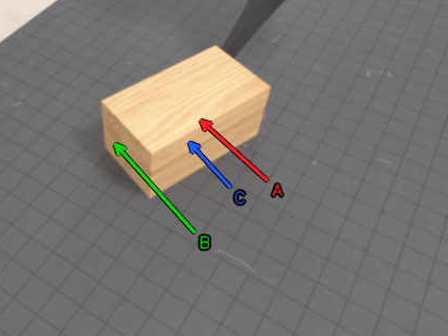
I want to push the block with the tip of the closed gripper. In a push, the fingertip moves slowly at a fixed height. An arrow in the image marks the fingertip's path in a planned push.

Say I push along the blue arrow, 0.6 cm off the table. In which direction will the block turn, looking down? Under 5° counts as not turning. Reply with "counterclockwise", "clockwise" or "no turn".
no turn
